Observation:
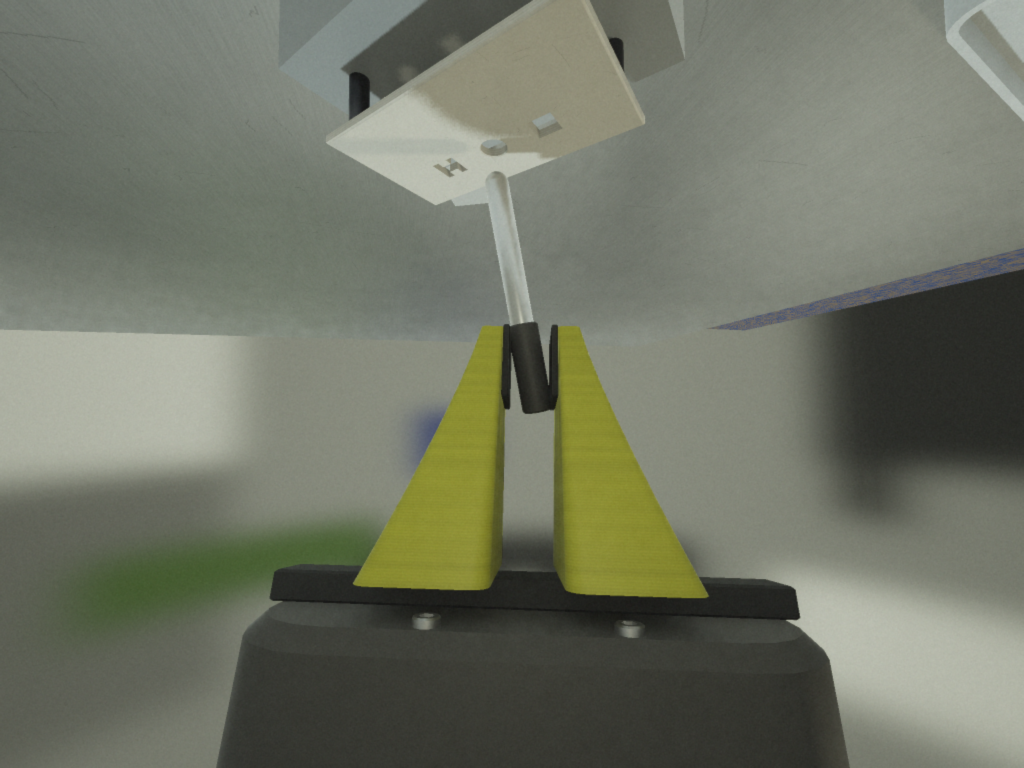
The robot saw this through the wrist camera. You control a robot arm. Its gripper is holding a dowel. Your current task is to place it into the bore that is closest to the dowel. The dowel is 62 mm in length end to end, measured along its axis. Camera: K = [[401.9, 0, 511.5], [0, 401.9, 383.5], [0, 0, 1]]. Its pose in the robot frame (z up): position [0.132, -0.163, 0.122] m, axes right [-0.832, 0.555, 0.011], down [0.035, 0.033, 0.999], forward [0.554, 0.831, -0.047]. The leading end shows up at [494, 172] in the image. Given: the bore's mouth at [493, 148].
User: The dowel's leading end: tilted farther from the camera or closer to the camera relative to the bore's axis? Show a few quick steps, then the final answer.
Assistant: If it were straight, the dowel would be seen about 60° from end-on
It's seen about 66° from end-on
Its rear end leans 66 - 60 = 6° farther from the camera, so its leading end points closer to the camera
Answer: closer

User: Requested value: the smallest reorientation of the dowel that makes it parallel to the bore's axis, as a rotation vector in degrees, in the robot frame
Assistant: [11, 5, 0]

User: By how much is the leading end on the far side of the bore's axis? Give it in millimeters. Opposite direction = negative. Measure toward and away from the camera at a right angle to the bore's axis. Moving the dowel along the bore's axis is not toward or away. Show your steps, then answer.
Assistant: Leading end at [494, 172], bore at [493, 148]
Gap along the axis ≈ 6.3 mm
Pushed straight in, it lands at [494, 148]
Its miss has a component of 0.4 px closer to the camera
Scale that way ≈ 2.49 px/mm
Offset = 0.4 / 2.49 = 0.2 mm
Answer: -0.2

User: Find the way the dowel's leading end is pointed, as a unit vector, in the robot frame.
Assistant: [0.08, -0.18, -0.98]

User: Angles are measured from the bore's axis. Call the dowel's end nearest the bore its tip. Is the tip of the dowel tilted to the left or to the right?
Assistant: The tip is tilted to the left.

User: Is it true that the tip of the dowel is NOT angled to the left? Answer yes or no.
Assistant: no

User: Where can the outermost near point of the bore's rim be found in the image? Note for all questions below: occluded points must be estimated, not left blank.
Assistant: [493, 139]

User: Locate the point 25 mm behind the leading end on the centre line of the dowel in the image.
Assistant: [512, 271]

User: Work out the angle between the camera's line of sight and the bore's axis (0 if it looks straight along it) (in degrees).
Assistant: 57

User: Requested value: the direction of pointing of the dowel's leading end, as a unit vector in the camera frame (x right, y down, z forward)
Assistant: [-0.18, -0.98, -0.06]

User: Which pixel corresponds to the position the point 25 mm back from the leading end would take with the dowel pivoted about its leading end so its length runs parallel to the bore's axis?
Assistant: [495, 269]
